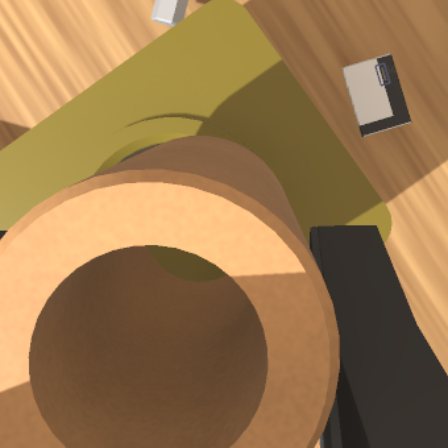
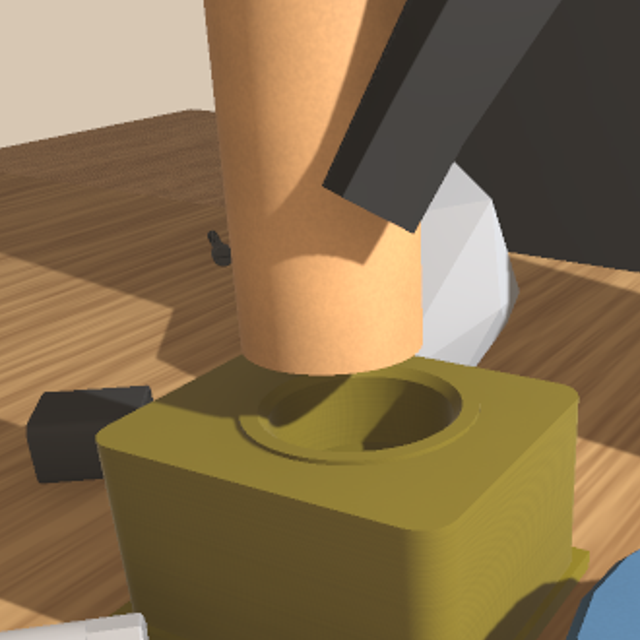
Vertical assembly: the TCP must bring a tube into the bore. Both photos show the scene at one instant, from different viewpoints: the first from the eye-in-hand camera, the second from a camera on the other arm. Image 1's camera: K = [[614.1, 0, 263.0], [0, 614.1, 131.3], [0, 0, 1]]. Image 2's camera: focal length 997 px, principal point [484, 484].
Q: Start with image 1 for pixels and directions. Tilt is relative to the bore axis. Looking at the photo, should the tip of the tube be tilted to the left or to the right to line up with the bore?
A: To the right.
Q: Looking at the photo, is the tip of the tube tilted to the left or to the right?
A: To the left.
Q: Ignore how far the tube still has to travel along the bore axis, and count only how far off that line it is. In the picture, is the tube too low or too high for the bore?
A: It's too high in the picture.
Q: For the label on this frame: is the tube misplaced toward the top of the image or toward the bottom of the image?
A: Top
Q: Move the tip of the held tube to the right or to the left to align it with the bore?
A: left
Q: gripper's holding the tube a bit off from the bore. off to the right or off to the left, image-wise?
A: to the right
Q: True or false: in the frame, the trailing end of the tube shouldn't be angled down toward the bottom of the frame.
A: True
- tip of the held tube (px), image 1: [199, 226]
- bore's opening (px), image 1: [172, 228]
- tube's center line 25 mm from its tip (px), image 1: [188, 257]
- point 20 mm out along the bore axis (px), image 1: [155, 246]
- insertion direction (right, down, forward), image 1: [0.01, -0.01, 1.00]
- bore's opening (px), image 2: [360, 404]
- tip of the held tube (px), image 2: [333, 343]
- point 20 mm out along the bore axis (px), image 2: [354, 311]
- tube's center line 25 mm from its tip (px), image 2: [325, 219]
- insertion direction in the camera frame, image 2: [0.00, 0.87, 0.49]
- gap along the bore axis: 11.3 mm
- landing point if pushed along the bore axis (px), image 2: [337, 394]
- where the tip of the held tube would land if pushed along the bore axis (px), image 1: [205, 217]
